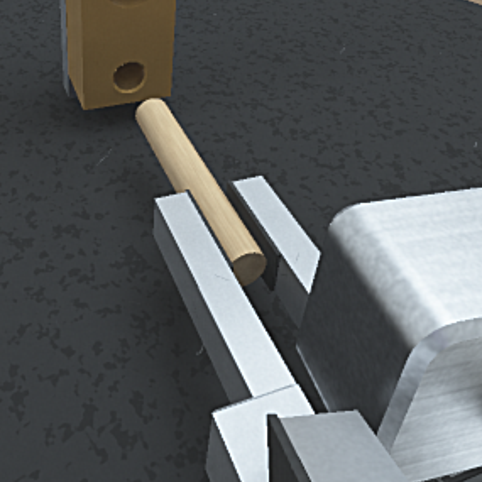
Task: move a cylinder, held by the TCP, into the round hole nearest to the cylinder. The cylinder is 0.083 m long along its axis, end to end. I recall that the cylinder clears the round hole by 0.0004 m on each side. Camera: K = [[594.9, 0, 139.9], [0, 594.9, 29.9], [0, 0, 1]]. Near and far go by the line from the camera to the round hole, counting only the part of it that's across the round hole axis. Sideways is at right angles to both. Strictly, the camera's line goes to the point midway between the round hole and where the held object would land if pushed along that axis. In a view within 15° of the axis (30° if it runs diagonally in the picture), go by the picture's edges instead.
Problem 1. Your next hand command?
It's lined up and straight, so push it straight in.
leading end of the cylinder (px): (151, 112)
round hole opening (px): (129, 77)
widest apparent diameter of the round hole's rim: 32 px
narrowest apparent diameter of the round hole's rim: 26 px
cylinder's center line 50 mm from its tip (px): (200, 194)
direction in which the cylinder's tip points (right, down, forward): [-0.32, -0.44, 0.84]
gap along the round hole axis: 29.2 mm
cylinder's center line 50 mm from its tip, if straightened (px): (200, 194)
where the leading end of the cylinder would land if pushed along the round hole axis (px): (130, 76)
